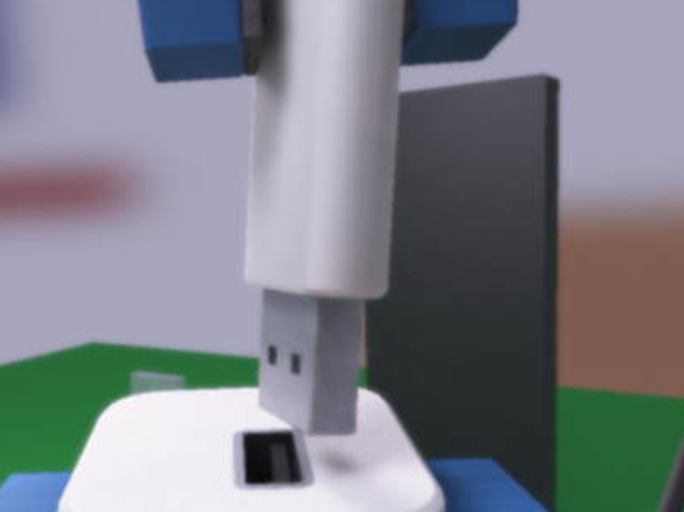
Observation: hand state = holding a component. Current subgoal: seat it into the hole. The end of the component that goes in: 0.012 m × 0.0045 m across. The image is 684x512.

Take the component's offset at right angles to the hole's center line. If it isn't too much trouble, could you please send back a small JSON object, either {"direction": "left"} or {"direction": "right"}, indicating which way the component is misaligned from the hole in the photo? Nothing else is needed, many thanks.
{"direction": "right"}
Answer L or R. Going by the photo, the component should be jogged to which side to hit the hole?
L
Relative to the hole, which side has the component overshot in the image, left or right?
Right
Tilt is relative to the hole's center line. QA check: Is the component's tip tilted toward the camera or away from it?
The tip is tilted 7° toward the camera.
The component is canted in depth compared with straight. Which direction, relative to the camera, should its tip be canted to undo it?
Away from the camera
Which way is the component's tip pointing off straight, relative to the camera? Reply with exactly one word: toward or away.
toward
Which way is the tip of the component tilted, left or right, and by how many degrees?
Left, 5 degrees
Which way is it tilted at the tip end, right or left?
left
